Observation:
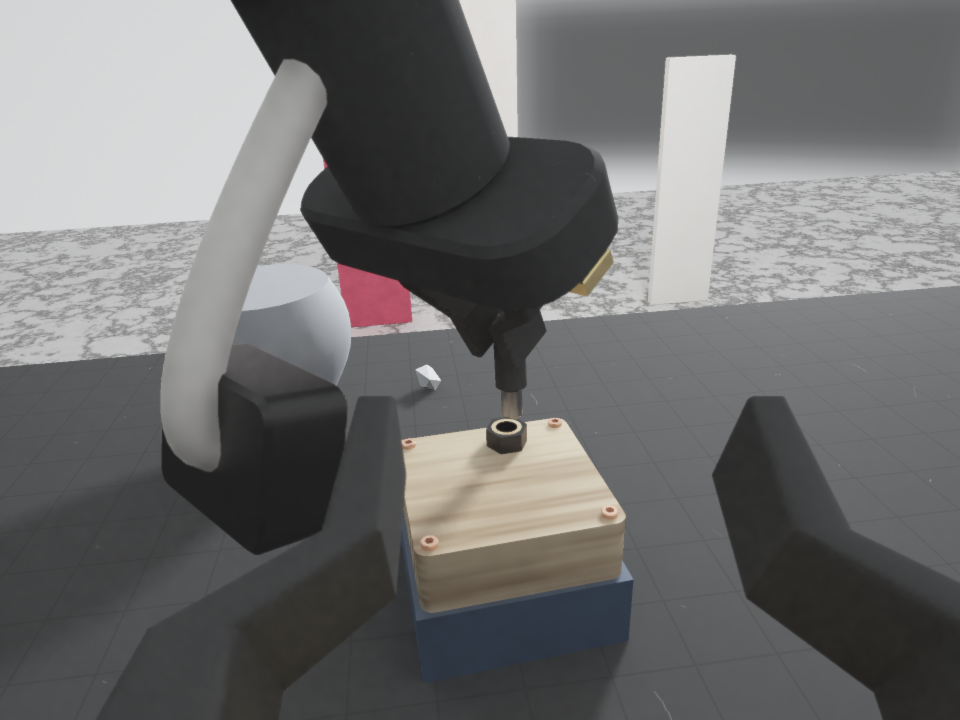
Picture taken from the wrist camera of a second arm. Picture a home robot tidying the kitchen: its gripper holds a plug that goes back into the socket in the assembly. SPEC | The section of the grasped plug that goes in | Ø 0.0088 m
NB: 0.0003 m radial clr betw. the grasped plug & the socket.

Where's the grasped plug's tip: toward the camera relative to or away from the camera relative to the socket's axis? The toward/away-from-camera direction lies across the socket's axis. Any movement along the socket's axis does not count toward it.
Toward

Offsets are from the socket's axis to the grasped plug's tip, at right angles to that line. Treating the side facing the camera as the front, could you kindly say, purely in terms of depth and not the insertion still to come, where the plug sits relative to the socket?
In front of it

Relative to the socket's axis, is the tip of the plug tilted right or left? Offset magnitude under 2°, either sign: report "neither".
neither

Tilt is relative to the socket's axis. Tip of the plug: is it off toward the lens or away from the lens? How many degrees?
Toward the lens, 6°

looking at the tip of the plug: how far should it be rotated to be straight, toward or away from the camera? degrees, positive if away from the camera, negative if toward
+6°

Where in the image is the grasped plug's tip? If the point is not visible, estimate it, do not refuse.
[512, 416]

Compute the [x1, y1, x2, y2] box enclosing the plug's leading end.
[505, 413, 519, 419]

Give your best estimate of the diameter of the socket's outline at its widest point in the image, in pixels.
22

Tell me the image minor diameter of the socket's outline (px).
11

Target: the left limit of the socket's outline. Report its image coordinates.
[495, 427]

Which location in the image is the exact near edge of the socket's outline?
[506, 432]

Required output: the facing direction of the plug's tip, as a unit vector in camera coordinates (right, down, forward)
[0.05, 0.94, 0.34]

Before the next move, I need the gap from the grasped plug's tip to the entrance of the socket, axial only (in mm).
6.6

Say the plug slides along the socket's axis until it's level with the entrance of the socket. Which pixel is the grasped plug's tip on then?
[512, 429]
